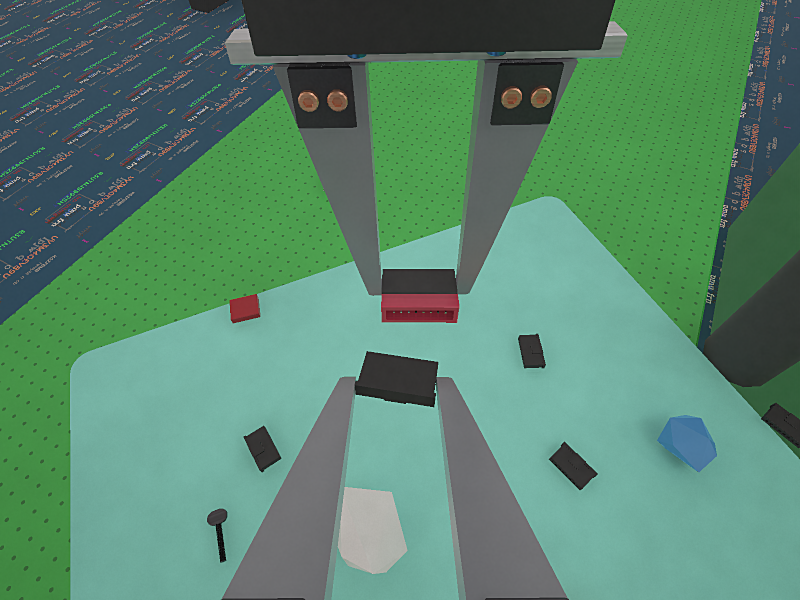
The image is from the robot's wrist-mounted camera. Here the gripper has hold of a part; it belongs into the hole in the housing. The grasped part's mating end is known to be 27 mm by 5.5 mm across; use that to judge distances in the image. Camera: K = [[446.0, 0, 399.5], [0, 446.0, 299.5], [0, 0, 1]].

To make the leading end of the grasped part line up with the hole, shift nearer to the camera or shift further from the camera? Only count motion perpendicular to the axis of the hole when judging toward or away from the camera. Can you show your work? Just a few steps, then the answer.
Leading end at (402, 360), hole at (419, 315)
Gap along the axis ≈ 20.8 mm
Pushed straight in, it lands at (401, 319)
Its miss has a component of 3.8 px further from the camera
Scale that way ≈ 1.68 px/mm
Offset = 3.8 / 1.68 = 2.3 mm
Answer: Nearer

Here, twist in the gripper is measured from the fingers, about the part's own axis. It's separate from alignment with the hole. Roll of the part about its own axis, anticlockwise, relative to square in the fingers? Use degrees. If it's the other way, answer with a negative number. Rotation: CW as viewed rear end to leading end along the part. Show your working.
Across its leading end, its midline runs from (367, 355) to (438, 365)
Square in the fingers, that would run from (367, 355) to (438, 365)
So it's rolled about 0°
Answer: 0

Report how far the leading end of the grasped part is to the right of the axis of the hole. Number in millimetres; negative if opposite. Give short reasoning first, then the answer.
Leading end at (402, 360), hole at (419, 315)
Gap along the axis ≈ 20.8 mm
Pushed straight in, it lands at (401, 319)
Its miss has a component of 18.0 px to the left
Scale that way ≈ 2.47 px/mm
Offset = 18.0 / 2.47 = 7.3 mm
Answer: -7.3

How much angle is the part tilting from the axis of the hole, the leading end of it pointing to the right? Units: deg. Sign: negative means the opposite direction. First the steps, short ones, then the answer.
Leading end at (402, 360)
10 mm back along its center line: (397, 382)
If it were straight, that would be at (402, 382)
The difference has a component of 5.1 px to the left
At about 2.79 px/mm, that's 5.1 / 2.79 = 1.8 mm
Its rear end leans asin(1.8 / 10) = 10° that way, so its leading end points to the right
Answer: 10

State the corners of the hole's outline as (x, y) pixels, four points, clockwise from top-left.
(386, 310), (454, 310), (452, 320), (386, 319)

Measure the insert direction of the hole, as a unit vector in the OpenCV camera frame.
[0.00, -0.71, 0.71]

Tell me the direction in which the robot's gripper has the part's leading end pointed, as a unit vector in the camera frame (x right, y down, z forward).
[0.18, -0.69, 0.70]

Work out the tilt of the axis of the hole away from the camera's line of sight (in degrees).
47
